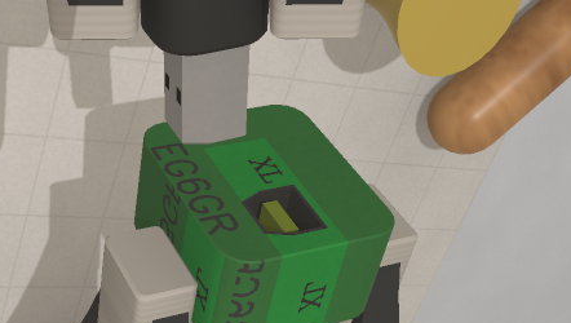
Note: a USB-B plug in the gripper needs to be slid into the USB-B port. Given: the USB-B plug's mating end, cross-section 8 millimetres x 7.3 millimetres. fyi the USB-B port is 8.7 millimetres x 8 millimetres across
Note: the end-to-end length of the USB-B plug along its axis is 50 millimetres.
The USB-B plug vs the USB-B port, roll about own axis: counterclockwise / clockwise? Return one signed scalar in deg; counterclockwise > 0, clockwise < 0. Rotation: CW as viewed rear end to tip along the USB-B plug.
-3
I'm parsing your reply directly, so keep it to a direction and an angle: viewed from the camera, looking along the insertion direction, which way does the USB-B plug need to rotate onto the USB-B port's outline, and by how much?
counterclockwise 3°
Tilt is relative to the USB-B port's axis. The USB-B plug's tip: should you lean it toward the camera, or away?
away
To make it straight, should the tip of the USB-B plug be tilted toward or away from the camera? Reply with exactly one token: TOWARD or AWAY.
AWAY
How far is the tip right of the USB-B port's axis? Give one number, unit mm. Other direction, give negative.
-11.8
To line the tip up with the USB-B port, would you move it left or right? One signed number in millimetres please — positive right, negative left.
11.8
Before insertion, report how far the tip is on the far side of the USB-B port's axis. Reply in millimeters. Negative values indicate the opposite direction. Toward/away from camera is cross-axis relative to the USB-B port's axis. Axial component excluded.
-9.8
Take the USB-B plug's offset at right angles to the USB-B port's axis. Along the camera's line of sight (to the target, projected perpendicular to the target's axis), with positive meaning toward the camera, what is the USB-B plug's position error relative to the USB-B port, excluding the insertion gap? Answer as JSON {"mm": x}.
{"mm": 9.8}
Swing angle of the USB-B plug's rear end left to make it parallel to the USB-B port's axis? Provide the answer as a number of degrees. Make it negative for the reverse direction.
-7
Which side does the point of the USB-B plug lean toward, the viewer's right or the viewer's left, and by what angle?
The viewer's right, 7°
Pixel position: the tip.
(202, 126)
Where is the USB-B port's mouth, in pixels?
(281, 211)
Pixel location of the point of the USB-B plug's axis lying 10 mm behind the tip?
(203, 47)
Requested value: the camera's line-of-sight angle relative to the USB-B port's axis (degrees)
52
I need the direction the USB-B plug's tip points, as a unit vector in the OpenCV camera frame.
[0.03, 0.74, 0.67]
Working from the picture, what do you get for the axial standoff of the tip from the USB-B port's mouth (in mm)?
17.6
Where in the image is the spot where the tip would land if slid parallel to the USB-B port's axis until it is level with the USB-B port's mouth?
(184, 240)
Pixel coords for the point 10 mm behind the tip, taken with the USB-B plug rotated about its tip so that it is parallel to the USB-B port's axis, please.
(215, 49)
